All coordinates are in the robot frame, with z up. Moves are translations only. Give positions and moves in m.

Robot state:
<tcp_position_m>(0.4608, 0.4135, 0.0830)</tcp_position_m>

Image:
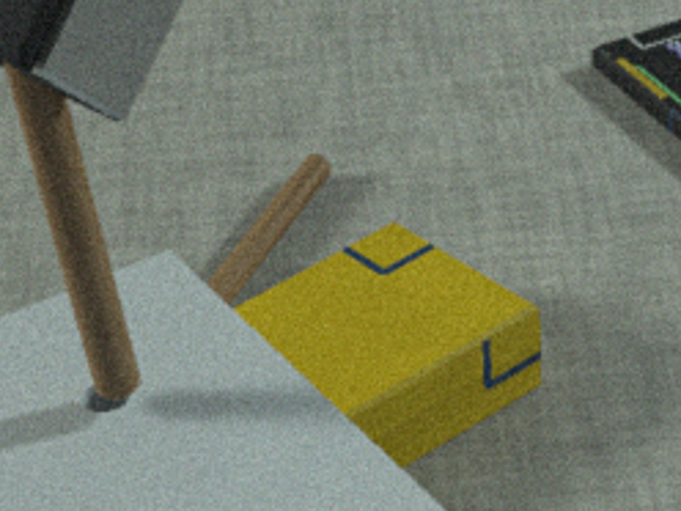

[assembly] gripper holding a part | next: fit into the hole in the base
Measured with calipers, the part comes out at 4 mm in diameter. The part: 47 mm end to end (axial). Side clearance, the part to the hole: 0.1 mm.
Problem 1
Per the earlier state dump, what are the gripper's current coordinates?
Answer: (0.4608, 0.4135, 0.0830)

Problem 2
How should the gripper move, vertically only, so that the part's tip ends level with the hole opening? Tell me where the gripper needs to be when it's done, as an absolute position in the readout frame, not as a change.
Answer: (0.4608, 0.4135, 0.0813)
